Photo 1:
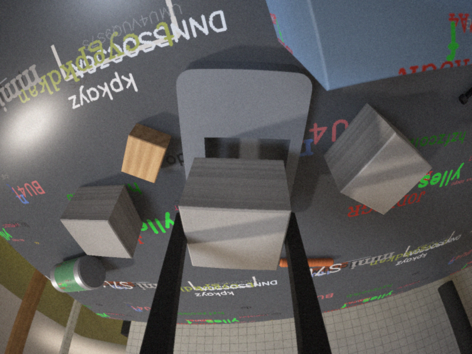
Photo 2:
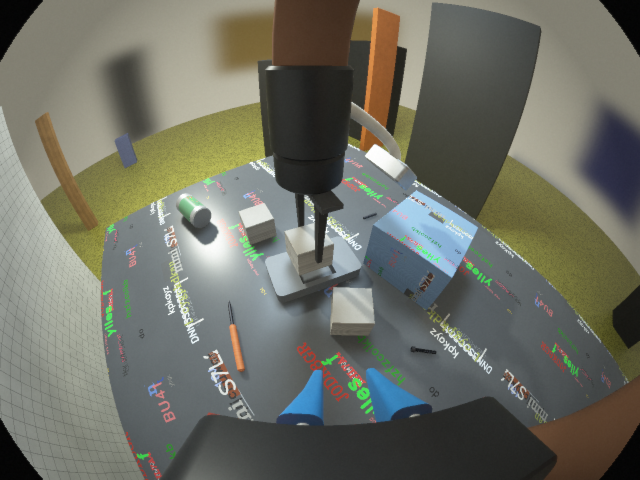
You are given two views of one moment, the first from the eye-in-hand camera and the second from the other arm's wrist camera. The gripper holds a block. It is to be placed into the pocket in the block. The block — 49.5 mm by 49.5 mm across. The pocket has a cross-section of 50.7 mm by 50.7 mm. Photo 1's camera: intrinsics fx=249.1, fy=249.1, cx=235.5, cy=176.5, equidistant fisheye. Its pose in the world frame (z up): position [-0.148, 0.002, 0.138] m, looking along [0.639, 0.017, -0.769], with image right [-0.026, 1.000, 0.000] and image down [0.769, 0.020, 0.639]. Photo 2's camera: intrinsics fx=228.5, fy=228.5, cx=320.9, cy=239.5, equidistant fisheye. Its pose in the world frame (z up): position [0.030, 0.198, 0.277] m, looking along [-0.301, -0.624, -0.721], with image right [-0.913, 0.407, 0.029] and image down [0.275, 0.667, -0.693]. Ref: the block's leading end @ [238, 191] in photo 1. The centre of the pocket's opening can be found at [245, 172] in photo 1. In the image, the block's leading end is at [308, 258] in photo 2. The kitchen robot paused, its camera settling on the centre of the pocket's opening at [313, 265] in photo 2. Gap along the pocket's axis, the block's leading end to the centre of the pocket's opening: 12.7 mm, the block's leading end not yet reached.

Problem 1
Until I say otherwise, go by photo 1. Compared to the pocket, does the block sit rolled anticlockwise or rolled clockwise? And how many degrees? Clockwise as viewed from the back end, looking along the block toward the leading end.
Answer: anticlockwise, 1°
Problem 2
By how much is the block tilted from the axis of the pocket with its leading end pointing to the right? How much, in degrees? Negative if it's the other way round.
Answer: 3
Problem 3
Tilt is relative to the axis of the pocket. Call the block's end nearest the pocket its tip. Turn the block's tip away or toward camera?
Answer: toward
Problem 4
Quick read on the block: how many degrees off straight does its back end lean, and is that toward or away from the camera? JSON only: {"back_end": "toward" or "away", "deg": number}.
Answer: {"back_end": "toward", "deg": 2}
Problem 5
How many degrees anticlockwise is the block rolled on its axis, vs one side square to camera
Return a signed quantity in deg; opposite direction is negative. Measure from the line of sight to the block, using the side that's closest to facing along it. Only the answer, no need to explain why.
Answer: 3
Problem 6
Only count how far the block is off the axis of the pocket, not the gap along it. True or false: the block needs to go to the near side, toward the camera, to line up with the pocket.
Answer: True
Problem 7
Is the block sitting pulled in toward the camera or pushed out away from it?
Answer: Pushed out away from the camera, 4.7 mm.
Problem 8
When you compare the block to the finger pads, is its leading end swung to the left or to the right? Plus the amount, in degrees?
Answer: right, 3°
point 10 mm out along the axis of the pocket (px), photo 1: [246, 182]
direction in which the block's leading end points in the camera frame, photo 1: [0.06, -0.62, 0.79]
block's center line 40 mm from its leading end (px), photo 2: [308, 237]
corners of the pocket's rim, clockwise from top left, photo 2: [291, 257], [322, 248], [336, 272], [303, 284]
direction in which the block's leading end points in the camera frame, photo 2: [-0.03, 0.74, 0.67]
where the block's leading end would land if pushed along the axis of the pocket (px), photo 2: [308, 263]
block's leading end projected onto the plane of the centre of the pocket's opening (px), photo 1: [238, 178]
